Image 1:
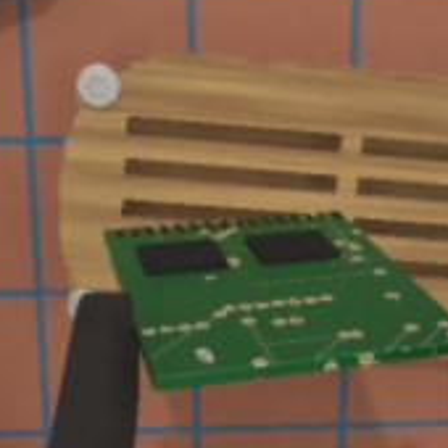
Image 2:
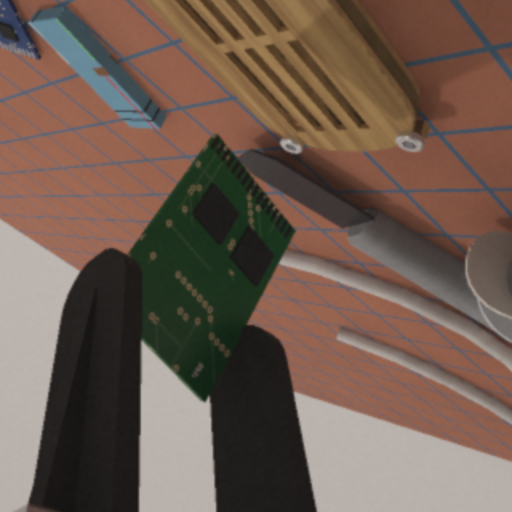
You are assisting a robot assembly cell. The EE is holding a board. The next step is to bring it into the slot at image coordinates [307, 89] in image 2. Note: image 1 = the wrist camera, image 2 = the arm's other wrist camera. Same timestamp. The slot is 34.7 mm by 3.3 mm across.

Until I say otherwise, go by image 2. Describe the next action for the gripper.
Swing the board's tail end 7.3° right and 9.0° away from the camera, pivoting on its leading end. Twist it 6.1° clockwise, as seen from its tail end. Move the board 2.9 mm right and 5.5 mm toward the camera. Then push it straight in.
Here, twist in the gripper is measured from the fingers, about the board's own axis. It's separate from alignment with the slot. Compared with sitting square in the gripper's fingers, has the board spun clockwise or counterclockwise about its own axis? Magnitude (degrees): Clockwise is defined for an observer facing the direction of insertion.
clockwise, 0.4°
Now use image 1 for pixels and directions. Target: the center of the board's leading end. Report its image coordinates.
x=224, y=225
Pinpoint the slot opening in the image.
x=228, y=216
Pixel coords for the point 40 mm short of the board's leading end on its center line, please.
x=308, y=345
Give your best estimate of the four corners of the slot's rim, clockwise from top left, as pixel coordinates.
x=122, y=198, x=333, y=215, x=331, y=234, x=121, y=218
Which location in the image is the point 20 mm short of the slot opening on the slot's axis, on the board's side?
x=231, y=253
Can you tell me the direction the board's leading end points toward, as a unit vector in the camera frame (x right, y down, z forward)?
[-0.27, -0.32, 0.91]
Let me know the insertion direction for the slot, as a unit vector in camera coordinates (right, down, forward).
[-0.08, -0.29, 0.96]
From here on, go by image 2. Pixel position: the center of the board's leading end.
x=255, y=183
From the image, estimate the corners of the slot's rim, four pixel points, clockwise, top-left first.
x=264, y=45, x=274, y=43, x=347, y=129, x=337, y=130
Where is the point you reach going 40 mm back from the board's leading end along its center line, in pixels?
x=165, y=330
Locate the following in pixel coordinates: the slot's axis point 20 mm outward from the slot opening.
x=280, y=156
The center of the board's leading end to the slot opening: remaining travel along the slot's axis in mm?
26.5 mm
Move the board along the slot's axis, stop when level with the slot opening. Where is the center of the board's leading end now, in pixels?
x=292, y=95
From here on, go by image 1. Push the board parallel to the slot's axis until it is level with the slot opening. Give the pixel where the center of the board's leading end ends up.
x=221, y=180
